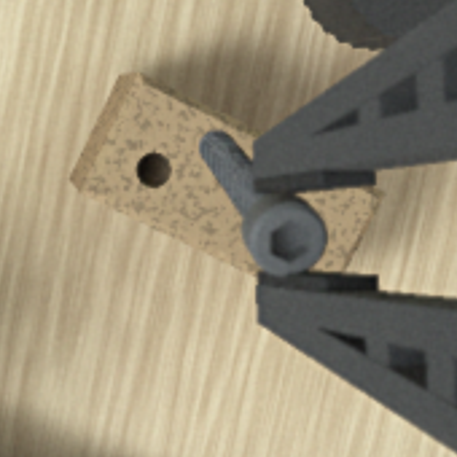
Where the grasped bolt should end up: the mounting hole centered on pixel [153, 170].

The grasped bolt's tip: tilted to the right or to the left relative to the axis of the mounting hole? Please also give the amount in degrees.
1° right

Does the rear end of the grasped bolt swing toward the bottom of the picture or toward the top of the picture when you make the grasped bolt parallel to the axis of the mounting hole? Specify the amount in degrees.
11° up

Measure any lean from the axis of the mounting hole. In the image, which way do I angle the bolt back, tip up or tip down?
Tip down

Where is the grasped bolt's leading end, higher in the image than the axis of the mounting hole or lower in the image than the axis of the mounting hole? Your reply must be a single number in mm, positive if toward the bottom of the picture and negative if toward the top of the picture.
-4
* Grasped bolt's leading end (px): [215, 146]
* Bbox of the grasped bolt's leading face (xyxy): [198, 129, 233, 163]
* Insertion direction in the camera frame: [-0.02, -0.10, 0.99]

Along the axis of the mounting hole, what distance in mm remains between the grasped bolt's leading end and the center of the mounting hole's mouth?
Hard to tell when looking along the axis: probably 0 to 14 mm. A side view would help.
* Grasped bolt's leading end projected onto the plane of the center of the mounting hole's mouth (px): [202, 142]
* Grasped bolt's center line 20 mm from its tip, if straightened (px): [254, 156]
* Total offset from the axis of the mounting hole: 8 mm
